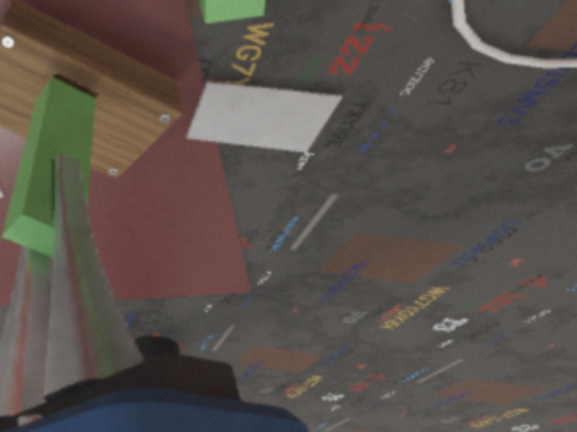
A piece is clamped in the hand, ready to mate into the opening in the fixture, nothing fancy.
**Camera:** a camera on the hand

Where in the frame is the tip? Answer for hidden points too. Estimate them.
(65, 99)
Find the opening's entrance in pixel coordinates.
(69, 95)
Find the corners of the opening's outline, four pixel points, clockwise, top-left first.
(55, 73), (98, 94), (82, 115), (41, 96)
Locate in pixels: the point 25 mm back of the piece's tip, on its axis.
(58, 141)
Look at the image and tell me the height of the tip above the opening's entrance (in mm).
8.0
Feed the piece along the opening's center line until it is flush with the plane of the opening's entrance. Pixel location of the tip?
(67, 87)
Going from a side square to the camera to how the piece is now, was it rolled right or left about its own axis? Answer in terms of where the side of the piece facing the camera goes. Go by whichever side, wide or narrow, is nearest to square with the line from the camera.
right
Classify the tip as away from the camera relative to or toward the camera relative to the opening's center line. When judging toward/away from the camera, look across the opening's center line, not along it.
toward
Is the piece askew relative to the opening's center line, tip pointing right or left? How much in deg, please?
0°
